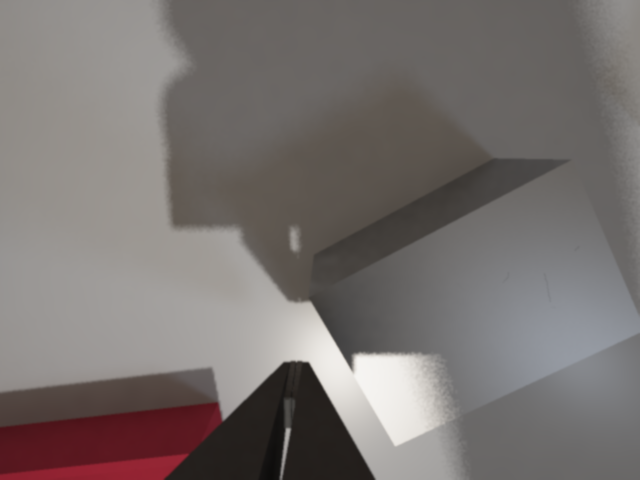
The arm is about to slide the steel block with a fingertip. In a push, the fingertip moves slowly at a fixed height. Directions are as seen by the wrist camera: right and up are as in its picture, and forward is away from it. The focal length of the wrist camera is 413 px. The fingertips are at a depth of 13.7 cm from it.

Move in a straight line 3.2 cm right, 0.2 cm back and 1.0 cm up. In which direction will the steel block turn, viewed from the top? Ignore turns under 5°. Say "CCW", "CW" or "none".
CCW
